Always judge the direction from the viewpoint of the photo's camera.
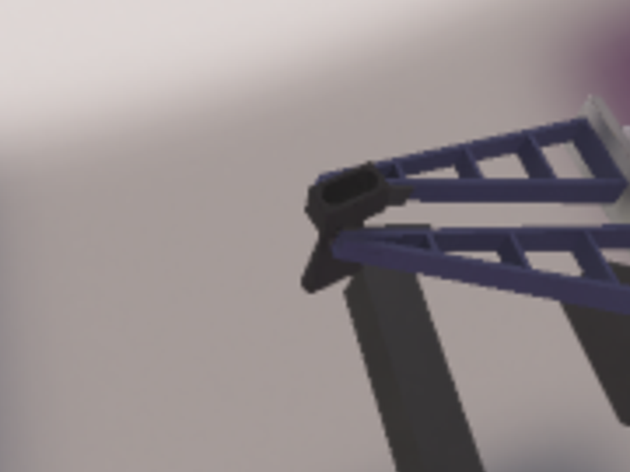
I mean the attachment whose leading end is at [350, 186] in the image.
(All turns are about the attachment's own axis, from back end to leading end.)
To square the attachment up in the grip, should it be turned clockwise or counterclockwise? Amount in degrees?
Clockwise, 13°
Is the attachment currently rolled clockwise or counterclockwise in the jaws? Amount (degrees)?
Counterclockwise, 13°
